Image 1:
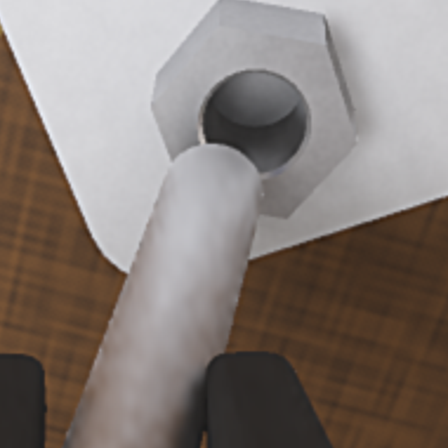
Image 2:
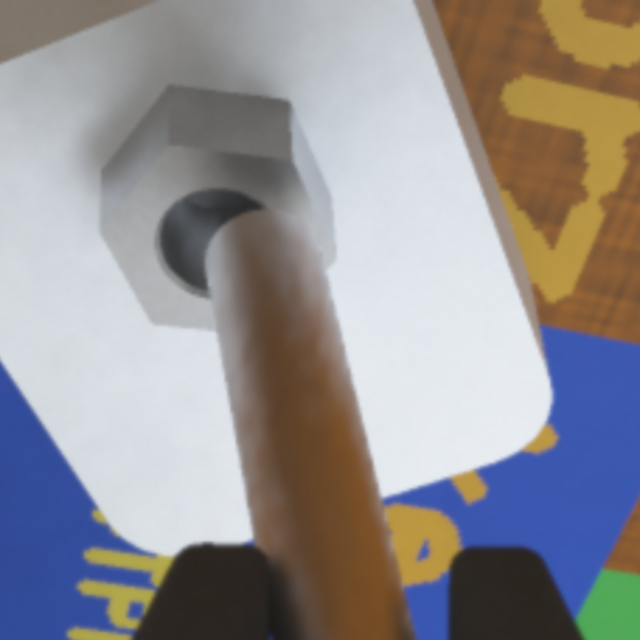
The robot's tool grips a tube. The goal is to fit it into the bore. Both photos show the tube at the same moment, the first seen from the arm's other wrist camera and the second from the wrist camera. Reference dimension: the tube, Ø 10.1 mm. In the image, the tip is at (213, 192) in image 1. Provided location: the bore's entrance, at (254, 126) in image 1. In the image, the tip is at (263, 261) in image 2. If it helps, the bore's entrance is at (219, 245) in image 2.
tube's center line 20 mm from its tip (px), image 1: (184, 282)
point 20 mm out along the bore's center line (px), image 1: (251, 207)
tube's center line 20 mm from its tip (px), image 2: (295, 412)
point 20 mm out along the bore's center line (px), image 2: (222, 389)
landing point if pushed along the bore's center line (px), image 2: (261, 207)
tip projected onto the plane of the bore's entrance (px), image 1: (215, 161)
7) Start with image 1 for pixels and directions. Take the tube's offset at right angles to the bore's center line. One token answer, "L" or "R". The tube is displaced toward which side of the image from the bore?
L
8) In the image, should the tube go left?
No
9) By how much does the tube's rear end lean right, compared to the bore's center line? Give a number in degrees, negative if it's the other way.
-6
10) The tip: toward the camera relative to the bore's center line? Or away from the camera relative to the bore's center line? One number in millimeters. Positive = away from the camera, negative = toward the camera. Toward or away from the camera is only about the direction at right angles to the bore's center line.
+4
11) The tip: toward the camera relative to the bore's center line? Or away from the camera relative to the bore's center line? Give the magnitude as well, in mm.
4 mm away
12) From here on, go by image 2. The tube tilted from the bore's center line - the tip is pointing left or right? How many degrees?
6° left
